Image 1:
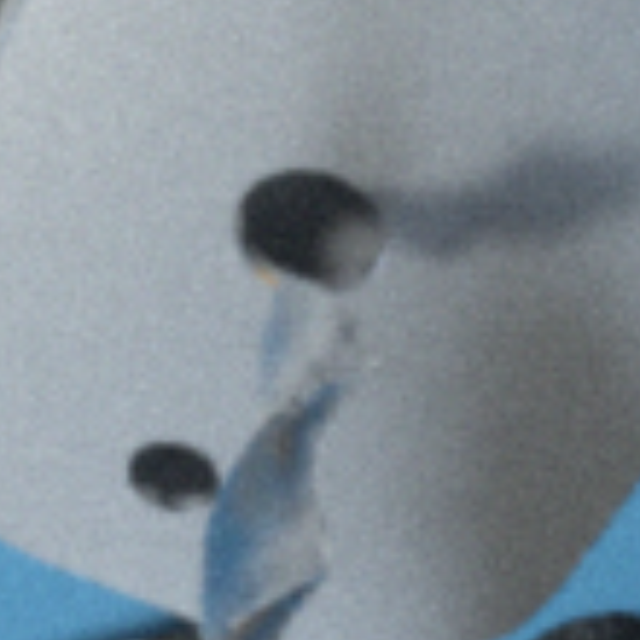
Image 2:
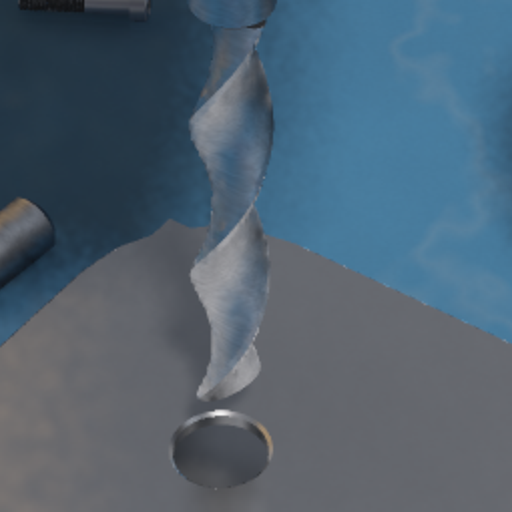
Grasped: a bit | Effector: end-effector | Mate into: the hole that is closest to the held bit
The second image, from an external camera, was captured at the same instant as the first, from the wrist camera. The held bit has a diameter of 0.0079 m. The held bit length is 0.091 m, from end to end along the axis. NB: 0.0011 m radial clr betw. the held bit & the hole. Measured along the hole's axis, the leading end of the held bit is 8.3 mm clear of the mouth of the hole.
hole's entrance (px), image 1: (311, 235)
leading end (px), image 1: (326, 316)
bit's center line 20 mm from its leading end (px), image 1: (277, 513)
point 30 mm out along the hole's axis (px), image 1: (259, 526)
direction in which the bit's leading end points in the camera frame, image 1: [0.04, -0.74, 0.67]
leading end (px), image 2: (229, 380)
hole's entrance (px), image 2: (220, 448)
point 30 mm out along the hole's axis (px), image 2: (225, 234)
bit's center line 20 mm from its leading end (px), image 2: (230, 242)
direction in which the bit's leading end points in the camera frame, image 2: [-0.09, 0.78, 0.62]
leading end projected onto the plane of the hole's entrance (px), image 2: (227, 436)
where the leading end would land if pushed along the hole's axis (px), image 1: (338, 242)

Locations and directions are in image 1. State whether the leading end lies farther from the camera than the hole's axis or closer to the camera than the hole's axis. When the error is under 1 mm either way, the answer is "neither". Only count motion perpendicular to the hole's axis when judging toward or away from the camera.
neither

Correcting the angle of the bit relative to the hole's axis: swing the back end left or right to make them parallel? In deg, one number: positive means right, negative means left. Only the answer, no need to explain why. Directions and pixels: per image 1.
3

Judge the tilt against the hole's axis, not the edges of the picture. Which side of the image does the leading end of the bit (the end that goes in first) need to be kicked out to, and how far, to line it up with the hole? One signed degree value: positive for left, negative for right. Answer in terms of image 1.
3°

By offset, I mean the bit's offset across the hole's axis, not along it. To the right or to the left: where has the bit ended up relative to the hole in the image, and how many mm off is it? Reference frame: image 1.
To the right, 2 mm

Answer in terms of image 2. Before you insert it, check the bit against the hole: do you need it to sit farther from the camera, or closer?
Closer

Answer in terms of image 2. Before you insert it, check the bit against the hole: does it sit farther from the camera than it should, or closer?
Farther
